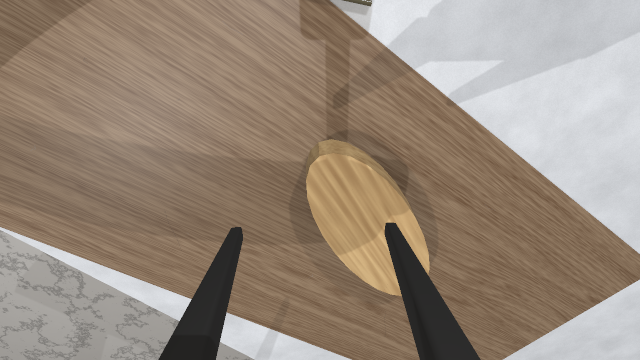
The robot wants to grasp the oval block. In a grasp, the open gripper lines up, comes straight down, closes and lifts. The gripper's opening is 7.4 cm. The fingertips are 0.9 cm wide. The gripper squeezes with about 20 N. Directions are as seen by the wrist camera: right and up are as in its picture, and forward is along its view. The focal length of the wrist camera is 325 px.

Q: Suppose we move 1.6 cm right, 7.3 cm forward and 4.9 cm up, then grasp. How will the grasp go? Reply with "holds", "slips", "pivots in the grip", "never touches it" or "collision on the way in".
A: slips

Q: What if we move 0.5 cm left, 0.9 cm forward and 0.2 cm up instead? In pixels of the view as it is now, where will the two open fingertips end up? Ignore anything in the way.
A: (238, 226) and (372, 222)

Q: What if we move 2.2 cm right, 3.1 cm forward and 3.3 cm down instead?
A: (289, 278) and (409, 274)

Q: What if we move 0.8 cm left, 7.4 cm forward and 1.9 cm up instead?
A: (255, 190) and (354, 187)

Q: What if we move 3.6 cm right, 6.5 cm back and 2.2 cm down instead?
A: (307, 336) and (537, 327)

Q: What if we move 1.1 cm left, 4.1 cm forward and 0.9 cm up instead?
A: (241, 208) and (355, 204)

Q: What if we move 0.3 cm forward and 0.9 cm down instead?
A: (243, 247) and (383, 243)

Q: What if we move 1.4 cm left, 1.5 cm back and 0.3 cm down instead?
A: (204, 244) and (361, 239)

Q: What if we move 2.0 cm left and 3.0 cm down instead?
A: (203, 289) and (346, 284)
